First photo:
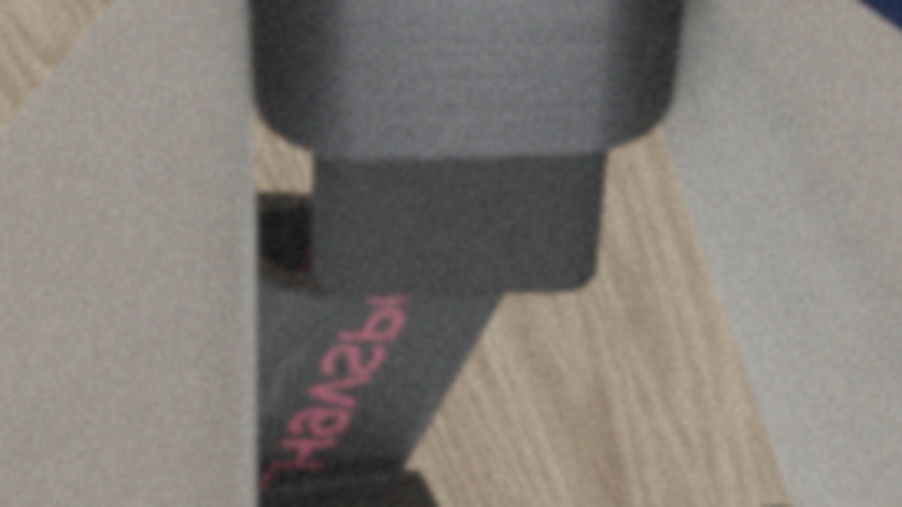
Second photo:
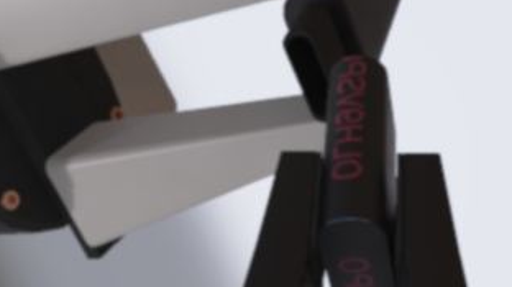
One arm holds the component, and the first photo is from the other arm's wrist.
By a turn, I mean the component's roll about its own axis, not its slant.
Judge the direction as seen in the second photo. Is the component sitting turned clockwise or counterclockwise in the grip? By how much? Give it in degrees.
counterclockwise, 7 degrees
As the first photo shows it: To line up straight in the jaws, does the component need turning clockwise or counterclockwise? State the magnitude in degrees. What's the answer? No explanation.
counterclockwise, 7 degrees
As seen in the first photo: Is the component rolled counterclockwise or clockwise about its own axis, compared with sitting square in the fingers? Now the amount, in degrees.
clockwise, 7 degrees
